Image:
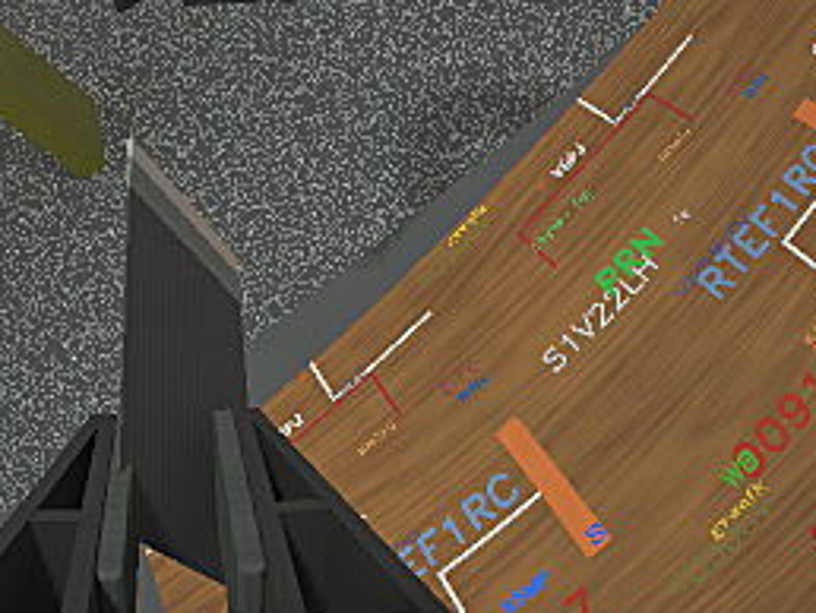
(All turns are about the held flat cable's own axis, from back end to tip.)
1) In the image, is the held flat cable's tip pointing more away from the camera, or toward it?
Away
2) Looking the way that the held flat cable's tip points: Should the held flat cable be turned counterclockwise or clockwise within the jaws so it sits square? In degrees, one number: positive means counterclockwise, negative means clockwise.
-32
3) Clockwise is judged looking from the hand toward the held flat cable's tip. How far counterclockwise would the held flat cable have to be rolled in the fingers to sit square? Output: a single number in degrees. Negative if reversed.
-32
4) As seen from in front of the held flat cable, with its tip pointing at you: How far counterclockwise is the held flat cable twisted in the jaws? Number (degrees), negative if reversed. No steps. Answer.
-32
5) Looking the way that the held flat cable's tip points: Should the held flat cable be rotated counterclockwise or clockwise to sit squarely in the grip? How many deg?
32 degrees clockwise
